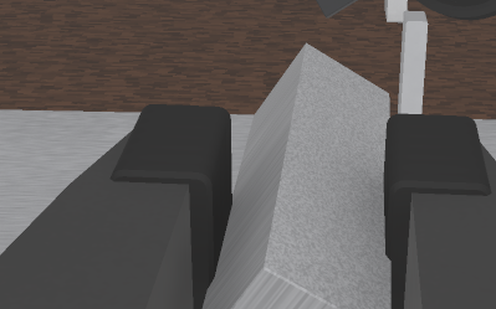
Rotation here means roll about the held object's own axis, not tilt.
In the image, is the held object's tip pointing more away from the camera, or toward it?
Away

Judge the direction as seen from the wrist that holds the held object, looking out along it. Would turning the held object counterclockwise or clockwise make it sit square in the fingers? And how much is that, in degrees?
Counterclockwise, 32°
